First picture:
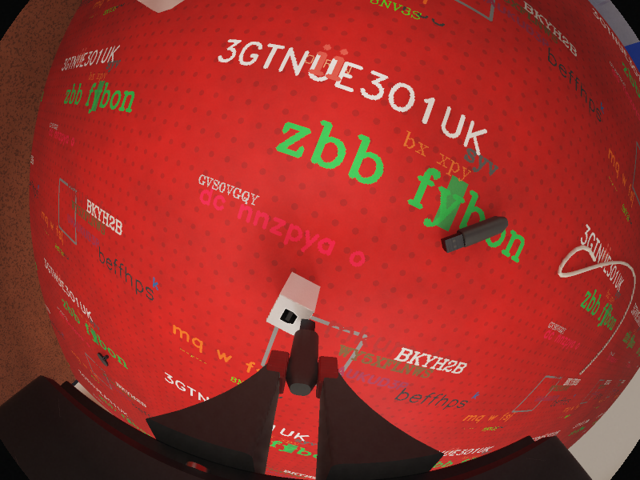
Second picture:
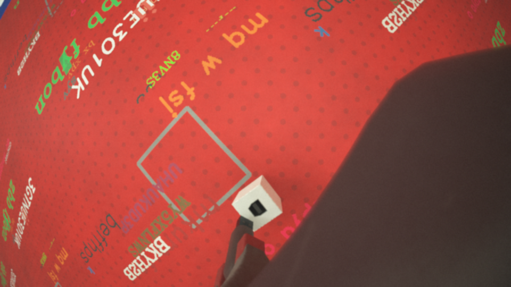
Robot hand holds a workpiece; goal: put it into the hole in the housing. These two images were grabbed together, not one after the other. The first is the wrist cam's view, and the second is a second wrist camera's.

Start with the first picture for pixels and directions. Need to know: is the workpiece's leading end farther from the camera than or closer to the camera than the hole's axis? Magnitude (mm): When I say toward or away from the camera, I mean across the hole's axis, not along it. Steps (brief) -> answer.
The first picture: tip at (307,325), hole at (288,317)
The second picture: tip at (243,223), hole at (257,208)
Let g be the gap along the axis, d the offset away from the first picture's camera, and s the offset to the right in the first picture
s ≈ 10.8 mm
In the first picture it looks 0.7 mm out along the axis: 0.59 g + 0.8 d - 0.06 s = 0.7
In the second picture it looks 9.4 mm out along the axis: 0.32 g - 0.49 d + 0.81 s = 9.4
Solving: g = 2.2 mm, d = 0.1 mm
Answer: 0.1 mm farther
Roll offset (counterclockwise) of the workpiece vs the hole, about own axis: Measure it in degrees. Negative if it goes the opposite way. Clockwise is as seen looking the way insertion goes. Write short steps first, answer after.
Across its tip, its midline runs from (300,324) to (314,326)
Matched to the hole, that would run from (301,322) to (314,328)
So it's rolled about 21° counterclockwise
Answer: 21
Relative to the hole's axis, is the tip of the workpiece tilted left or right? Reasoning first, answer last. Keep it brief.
Tip at (307,325)
30 mm back along its center line: (303,361)
If it were straight, that would be at (297,366)
The difference has a component of 4.1 px right
At about 2.44 px/mm, that's 4.1 / 2.44 = 1.7 mm
Its tail end leans asin(1.7 / 30) = 3° that way, so its tip points left
Answer: Left
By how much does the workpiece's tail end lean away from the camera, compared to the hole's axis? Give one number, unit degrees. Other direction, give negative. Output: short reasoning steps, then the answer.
Tip at (307,325)
30 mm back along its center line: (303,361)
If it were straight, that would be at (297,366)
The difference has a component of 6.3 px closer to the camera
At about 1.62 px/mm, that's 6.3 / 1.62 = 3.9 mm
Its tail end leans asin(3.9 / 30) = 7° that way, so its tip points farther from the camera
Answer: -7
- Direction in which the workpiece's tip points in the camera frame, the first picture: [0.01, -0.15, 0.99]
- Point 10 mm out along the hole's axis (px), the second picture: (255,214)
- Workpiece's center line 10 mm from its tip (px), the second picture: (242,232)
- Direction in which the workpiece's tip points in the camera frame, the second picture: [0.01, -0.15, 0.99]
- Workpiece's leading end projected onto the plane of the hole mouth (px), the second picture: (244,221)
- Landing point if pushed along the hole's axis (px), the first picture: (308,323)
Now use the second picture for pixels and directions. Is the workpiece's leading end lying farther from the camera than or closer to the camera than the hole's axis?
Farther
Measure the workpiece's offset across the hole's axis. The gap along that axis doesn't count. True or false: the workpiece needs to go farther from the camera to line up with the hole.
False
